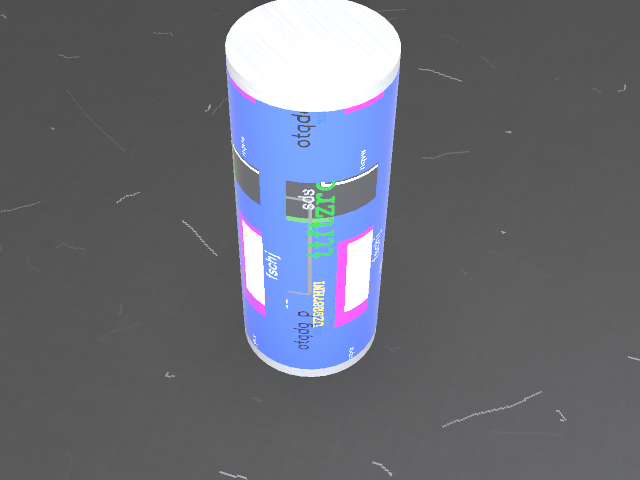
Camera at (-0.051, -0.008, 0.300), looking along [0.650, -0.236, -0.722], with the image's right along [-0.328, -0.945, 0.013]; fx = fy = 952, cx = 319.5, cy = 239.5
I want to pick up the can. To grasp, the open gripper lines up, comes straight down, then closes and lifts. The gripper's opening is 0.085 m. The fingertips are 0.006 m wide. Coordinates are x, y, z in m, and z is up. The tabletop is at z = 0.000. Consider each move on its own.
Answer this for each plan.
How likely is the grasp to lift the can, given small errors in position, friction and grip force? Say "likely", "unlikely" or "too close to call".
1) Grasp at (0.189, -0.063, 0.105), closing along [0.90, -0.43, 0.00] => unlikely
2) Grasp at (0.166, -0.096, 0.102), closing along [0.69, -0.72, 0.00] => too close to call
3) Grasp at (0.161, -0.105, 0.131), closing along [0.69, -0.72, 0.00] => unlikely
